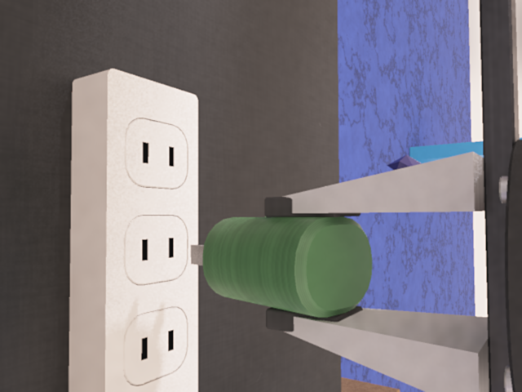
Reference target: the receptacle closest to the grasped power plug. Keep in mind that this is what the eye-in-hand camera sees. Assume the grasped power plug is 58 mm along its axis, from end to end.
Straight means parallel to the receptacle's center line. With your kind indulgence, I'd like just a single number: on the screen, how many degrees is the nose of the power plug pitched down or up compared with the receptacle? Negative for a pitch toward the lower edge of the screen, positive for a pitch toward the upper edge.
+1.5°
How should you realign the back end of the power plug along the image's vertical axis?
Tilt it up
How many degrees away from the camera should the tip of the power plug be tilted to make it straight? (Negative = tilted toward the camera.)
-14.5°
